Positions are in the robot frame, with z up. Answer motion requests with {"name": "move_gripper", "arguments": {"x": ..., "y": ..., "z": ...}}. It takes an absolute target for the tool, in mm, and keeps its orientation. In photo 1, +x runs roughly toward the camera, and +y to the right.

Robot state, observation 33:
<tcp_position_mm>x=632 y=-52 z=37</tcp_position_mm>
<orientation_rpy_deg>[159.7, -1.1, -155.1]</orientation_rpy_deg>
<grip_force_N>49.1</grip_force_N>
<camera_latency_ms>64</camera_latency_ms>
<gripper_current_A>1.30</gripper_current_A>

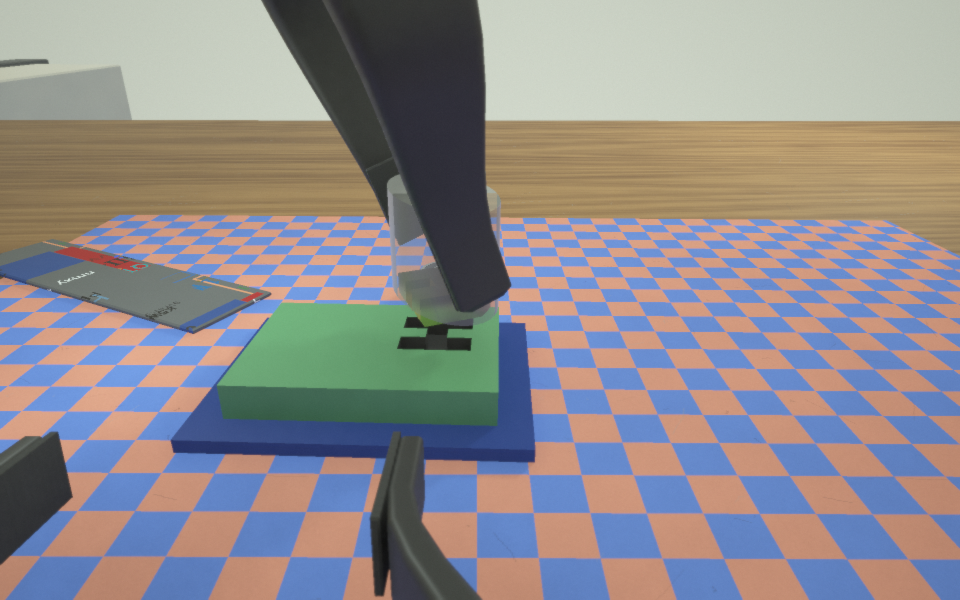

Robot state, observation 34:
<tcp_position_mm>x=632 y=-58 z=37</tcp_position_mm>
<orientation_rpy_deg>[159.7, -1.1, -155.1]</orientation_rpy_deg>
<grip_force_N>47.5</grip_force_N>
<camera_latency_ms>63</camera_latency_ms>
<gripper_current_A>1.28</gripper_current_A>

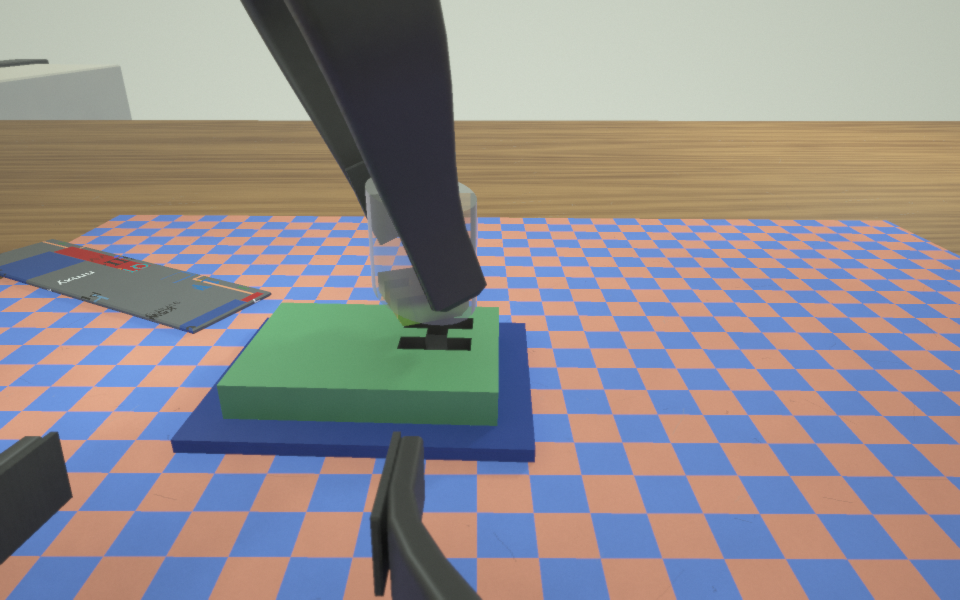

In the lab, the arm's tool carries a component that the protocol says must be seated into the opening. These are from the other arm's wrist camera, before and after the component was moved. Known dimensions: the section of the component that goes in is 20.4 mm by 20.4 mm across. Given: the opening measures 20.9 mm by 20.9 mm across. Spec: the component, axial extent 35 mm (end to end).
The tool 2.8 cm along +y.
{"name": "move_gripper", "arguments": {"x": 632, "y": -30, "z": 37}}

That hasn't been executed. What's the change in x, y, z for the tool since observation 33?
x=0 y=-6 z=0
